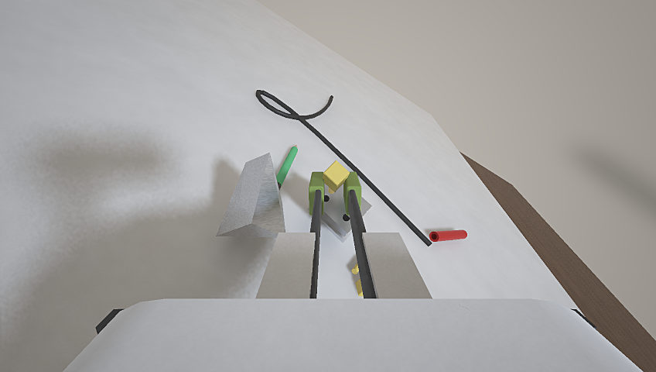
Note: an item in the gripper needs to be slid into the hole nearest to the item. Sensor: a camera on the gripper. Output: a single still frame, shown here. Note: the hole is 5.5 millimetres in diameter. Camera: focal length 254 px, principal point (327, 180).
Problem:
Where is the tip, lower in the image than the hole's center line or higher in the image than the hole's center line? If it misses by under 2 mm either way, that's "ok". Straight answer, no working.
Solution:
Higher
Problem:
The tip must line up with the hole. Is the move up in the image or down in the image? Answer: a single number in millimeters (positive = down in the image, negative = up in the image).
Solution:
+3
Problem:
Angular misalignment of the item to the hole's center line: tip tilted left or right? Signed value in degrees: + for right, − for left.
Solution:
-3
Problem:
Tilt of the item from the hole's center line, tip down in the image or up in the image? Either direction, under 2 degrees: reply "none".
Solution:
none
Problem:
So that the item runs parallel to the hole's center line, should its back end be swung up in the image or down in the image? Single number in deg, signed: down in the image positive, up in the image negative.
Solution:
-1
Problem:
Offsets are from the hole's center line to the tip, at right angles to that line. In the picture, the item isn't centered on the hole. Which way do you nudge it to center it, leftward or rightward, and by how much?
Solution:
Leftward, 4 mm
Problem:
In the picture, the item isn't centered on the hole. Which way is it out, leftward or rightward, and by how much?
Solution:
Rightward, 4 mm
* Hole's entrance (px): (325, 198)
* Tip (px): (331, 190)
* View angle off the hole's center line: 12 degrees
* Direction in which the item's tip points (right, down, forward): [-0.05, 0.26, 0.96]
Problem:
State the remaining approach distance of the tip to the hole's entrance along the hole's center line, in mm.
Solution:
Unclear from nearly end-on: roughly 5 to 27 mm. A side view would help.
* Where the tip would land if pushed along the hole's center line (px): (331, 195)
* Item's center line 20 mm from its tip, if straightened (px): (331, 183)
